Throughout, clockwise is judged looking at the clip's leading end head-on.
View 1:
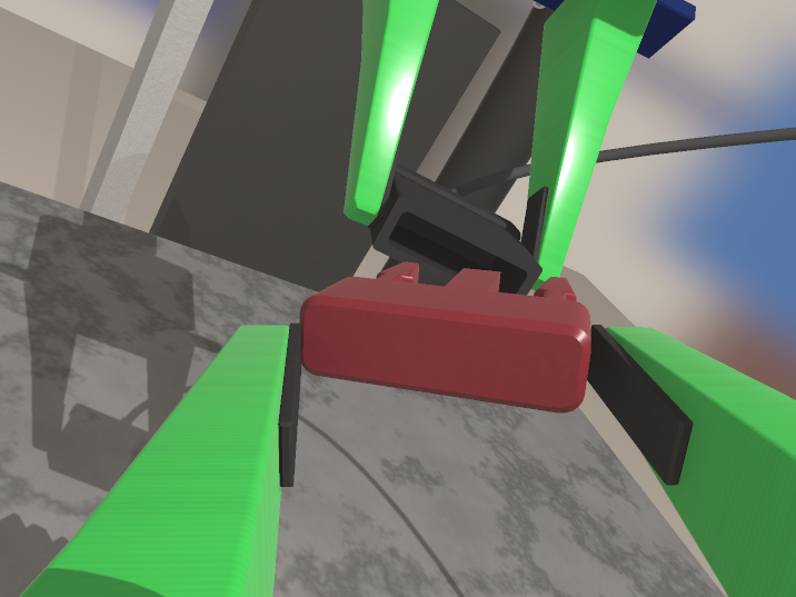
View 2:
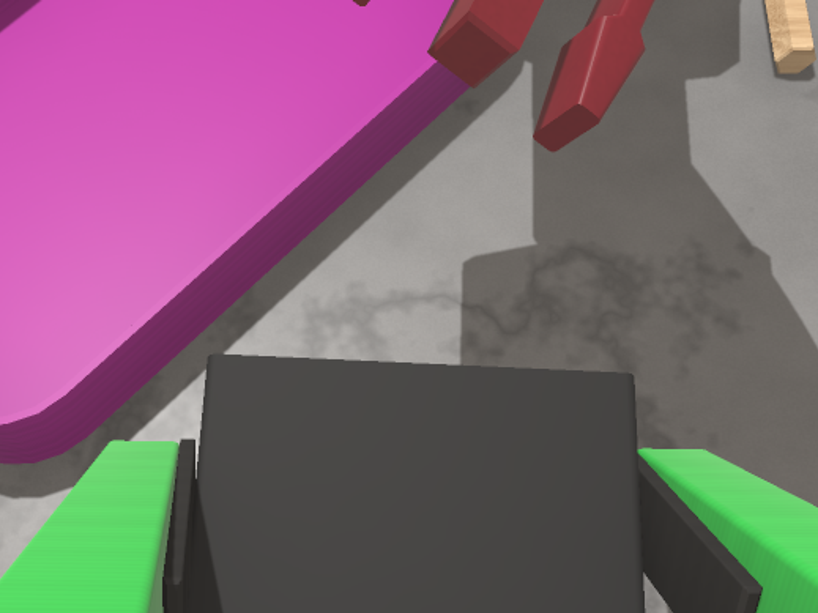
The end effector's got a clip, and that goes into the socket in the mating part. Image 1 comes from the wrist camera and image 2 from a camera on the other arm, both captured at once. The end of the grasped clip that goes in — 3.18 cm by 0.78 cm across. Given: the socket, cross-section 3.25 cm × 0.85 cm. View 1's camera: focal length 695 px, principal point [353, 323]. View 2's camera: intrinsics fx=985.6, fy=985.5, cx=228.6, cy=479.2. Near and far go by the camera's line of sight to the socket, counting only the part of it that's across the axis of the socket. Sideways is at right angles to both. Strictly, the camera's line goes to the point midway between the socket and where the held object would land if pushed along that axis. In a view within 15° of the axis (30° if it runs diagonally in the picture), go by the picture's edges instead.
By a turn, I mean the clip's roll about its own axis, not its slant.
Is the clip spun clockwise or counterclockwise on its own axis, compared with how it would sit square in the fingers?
counterclockwise
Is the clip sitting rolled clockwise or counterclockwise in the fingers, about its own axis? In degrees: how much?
2 deg counterclockwise
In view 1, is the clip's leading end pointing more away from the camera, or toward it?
away
